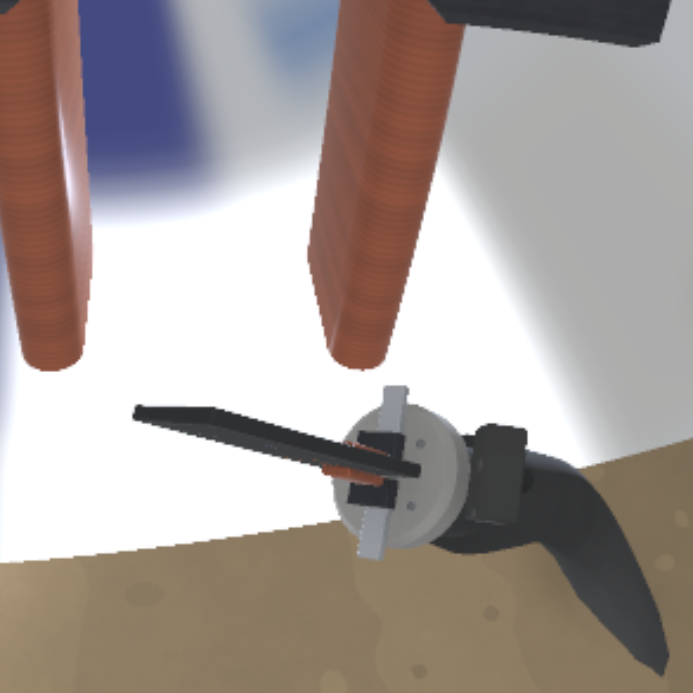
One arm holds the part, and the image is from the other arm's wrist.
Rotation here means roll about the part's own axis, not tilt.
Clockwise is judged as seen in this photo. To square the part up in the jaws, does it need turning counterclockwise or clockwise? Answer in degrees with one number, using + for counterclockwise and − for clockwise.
1

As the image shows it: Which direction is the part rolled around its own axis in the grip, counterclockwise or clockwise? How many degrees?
clockwise, 1°

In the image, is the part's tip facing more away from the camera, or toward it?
toward
